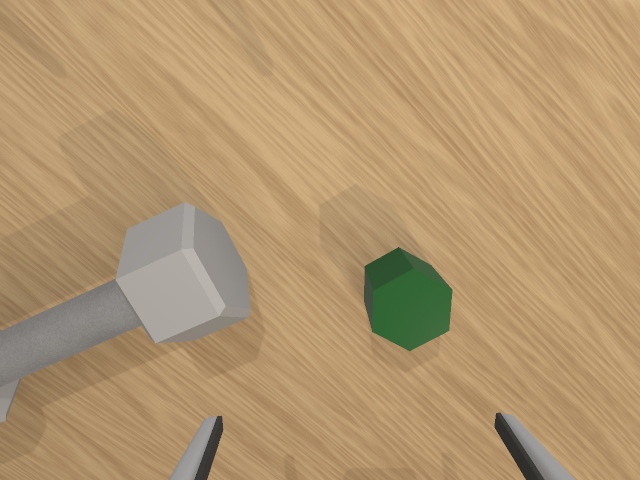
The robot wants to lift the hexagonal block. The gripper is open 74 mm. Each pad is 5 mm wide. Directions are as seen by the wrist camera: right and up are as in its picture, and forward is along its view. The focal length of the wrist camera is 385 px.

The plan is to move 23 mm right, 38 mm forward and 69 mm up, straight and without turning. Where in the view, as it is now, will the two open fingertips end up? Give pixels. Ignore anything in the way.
(311, 188) and (510, 186)

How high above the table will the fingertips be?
42 mm

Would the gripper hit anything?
No.

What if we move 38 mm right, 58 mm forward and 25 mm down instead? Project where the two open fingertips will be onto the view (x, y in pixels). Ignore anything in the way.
(346, 417) and (521, 415)

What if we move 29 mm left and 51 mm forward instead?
(184, 362) and (366, 360)

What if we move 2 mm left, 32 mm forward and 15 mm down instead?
(239, 422) and (446, 420)

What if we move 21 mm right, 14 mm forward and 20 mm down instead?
(303, 465) and (542, 462)
